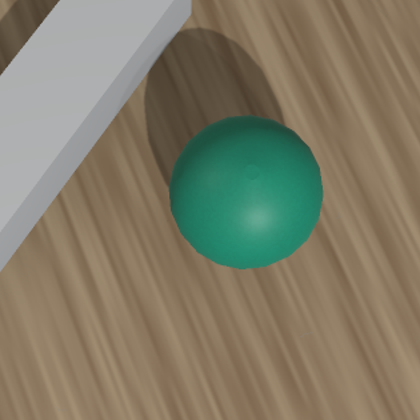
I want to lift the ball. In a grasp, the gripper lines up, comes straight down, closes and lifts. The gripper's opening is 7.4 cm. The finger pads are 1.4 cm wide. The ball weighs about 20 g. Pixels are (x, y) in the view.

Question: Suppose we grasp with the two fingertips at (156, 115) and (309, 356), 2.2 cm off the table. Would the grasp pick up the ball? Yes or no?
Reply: Yes
